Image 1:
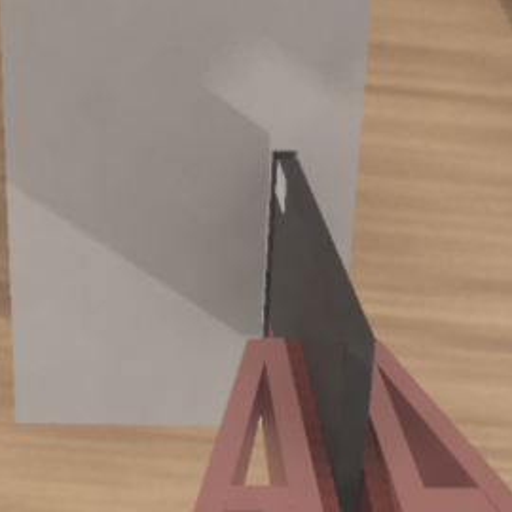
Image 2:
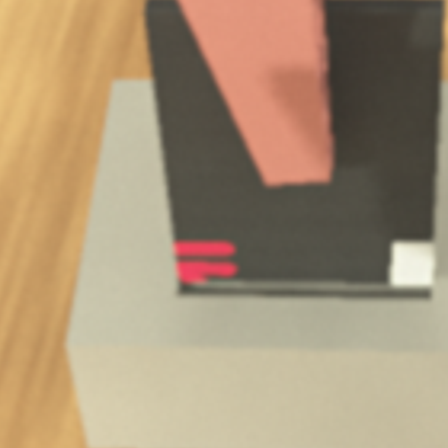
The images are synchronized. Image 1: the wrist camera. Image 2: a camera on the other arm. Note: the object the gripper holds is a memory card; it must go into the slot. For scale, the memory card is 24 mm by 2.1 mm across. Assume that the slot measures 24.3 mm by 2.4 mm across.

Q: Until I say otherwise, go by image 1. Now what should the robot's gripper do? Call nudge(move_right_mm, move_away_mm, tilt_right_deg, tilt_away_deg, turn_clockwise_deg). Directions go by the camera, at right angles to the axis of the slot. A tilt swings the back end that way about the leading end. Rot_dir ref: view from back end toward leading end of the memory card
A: nudge(-0.2, 0.0, 0, 0, 0)
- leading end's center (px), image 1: (281, 262)
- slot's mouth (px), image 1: (278, 255)
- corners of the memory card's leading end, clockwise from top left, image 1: (277, 158), (297, 158), (285, 358), (266, 358)
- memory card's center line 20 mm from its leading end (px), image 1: (315, 381)
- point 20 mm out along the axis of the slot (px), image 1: (309, 369)
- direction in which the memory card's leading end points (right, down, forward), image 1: [0.00, -0.27, 0.96]
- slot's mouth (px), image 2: (304, 286)
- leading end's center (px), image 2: (304, 276)
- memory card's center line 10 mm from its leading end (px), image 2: (301, 201)
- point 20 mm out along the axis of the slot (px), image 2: (299, 129)
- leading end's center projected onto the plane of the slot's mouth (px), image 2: (305, 287)
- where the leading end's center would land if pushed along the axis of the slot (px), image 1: (279, 255)

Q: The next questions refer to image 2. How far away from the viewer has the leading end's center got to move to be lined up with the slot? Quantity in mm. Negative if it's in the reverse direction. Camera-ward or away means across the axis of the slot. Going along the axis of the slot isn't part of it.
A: 0.1
